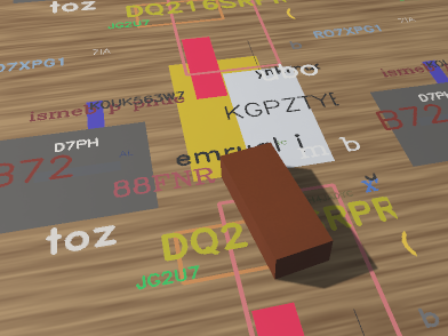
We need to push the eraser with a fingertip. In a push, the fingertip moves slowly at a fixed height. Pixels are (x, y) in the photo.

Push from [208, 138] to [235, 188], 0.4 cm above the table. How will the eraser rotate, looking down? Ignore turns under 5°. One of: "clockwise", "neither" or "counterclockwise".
counterclockwise
